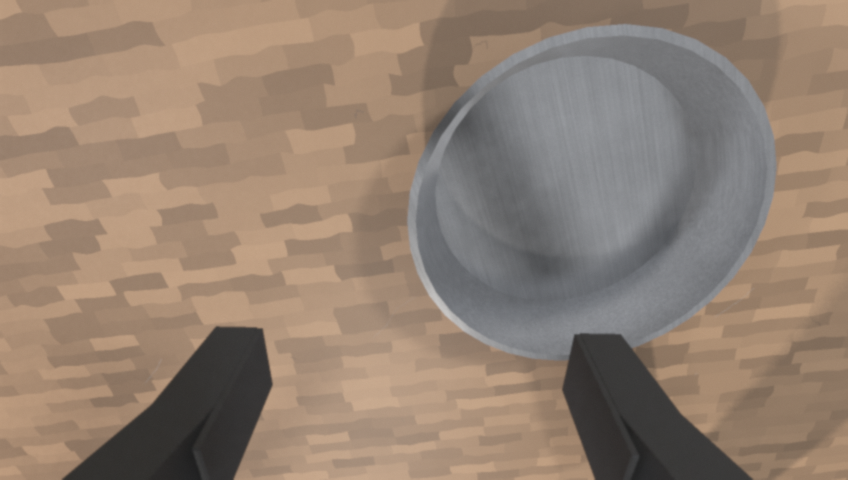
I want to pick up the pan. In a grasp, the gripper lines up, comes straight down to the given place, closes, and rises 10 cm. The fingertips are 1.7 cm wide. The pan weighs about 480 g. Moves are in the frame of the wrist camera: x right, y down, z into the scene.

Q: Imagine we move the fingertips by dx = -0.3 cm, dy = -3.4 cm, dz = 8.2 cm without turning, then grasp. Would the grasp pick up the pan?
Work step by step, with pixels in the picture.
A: Open fingertips: (330, 221) and (495, 224)
Their height above the table: 4.1 cm
Way in: clear.
Between the pads: nothing. They close 0.3 cm short of it.
Answer: No

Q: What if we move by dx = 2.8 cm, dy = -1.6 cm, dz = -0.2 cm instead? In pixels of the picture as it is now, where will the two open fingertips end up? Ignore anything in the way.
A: (390, 285) and (694, 291)

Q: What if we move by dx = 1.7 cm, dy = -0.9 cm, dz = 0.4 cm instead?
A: (347, 314) and (635, 319)

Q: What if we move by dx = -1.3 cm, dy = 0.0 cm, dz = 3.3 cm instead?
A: (264, 327) and (488, 331)

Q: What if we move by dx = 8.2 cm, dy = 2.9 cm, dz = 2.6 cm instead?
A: (586, 434) and (823, 438)
